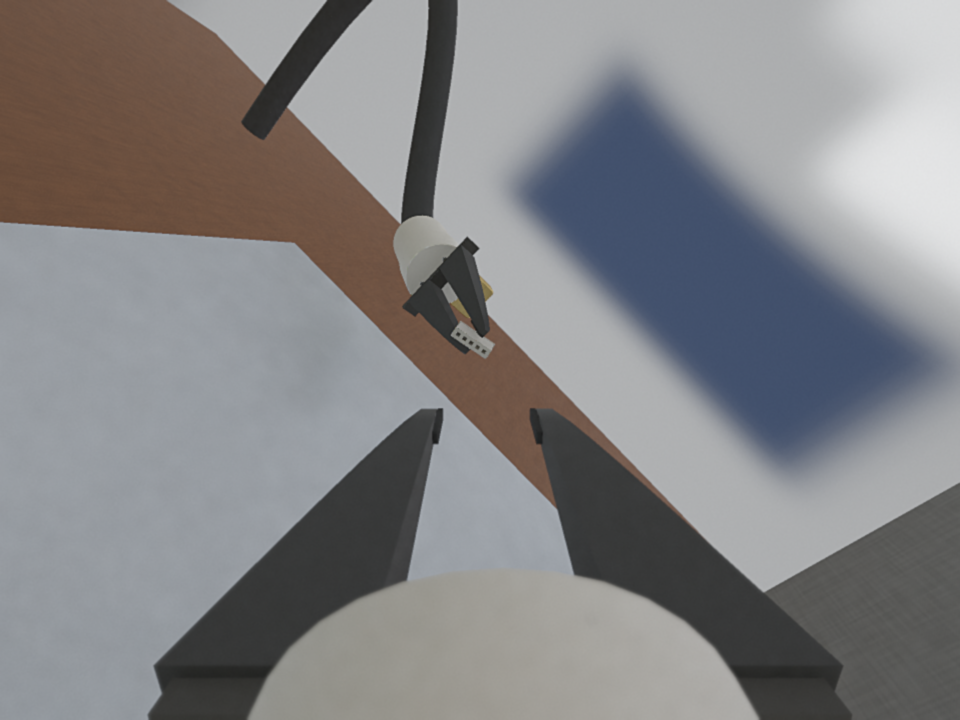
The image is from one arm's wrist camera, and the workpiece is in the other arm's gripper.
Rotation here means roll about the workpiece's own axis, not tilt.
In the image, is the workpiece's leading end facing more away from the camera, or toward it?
toward
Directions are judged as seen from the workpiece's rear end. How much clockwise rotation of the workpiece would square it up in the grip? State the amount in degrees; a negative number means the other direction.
-11
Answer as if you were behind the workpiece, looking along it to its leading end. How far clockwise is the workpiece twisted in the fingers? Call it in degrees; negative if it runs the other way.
11
